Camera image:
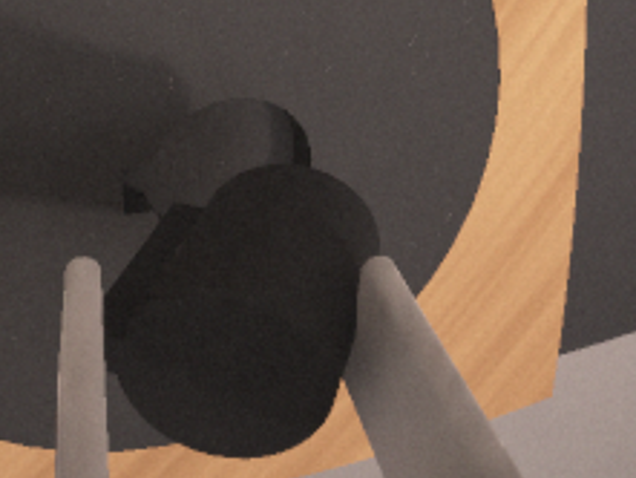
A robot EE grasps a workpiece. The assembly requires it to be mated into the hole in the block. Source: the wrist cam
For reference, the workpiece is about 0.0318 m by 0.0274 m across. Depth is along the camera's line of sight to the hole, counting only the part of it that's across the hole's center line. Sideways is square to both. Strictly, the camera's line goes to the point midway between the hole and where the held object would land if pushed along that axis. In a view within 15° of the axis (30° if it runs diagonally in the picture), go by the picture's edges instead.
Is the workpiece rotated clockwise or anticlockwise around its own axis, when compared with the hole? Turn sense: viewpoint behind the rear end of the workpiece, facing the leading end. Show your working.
Across its leading end, its midline runs from [191, 223] to [389, 255]
Matched to the hole, that would run from [191, 232] to [390, 246]
So it's rolled about 6° clockwise
Final answer: Clockwise

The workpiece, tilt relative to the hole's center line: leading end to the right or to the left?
Right
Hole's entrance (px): [231, 175]
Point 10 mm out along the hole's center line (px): [251, 198]
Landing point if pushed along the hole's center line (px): [234, 175]
